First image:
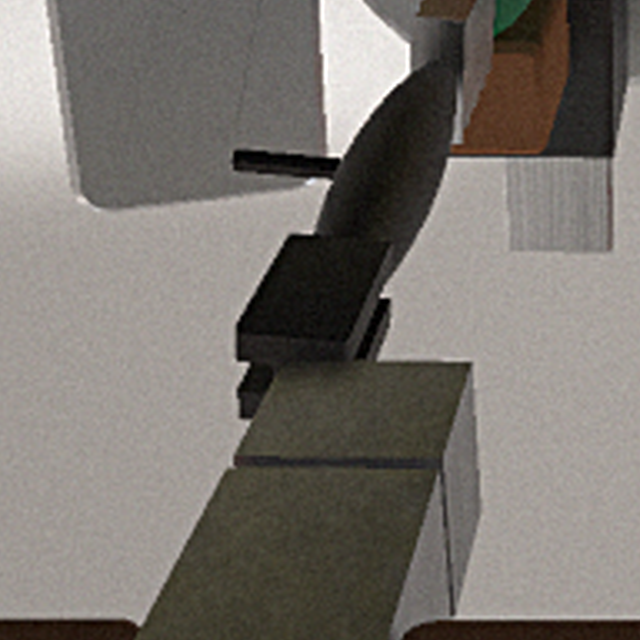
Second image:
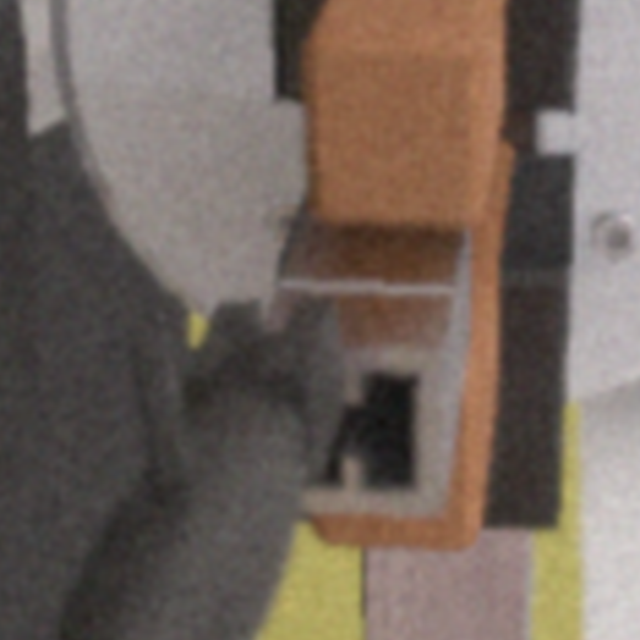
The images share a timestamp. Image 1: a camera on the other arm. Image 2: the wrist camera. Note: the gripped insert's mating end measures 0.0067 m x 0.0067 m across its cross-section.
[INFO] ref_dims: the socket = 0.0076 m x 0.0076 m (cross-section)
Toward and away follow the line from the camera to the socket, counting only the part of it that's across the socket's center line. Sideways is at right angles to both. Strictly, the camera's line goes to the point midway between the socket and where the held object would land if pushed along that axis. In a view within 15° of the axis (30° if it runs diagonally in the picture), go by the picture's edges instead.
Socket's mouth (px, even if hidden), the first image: (385, 437)
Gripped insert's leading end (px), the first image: (291, 381)
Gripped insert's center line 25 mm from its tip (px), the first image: (397, 163)
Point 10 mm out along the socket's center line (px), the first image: (424, 334)
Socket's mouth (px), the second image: (350, 431)
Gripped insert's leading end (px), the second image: (284, 349)
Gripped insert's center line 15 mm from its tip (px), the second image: (226, 480)
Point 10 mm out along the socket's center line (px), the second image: (327, 520)
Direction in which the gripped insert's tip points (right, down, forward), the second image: [0.03, -0.36, 0.93]
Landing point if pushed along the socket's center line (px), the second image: (285, 346)
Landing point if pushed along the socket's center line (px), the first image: (289, 384)

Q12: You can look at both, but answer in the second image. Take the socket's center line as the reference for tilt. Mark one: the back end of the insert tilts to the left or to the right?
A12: left

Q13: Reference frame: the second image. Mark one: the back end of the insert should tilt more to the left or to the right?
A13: right

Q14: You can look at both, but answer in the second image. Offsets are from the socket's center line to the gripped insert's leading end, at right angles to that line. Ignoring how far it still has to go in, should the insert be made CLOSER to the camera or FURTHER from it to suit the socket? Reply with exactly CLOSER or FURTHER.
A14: FURTHER

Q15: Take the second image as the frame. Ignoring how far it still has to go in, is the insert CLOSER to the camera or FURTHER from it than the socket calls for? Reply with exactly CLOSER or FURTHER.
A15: CLOSER
